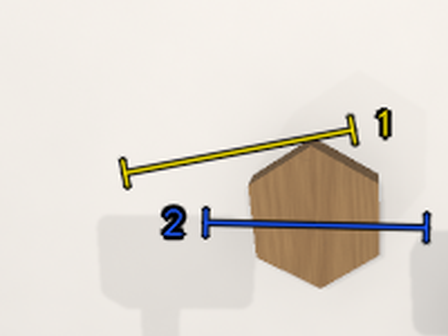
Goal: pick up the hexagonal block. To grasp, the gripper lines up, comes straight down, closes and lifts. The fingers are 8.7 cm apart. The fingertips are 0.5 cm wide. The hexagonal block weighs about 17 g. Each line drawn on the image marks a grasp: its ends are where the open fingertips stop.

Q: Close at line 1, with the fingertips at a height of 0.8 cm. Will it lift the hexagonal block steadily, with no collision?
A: No.
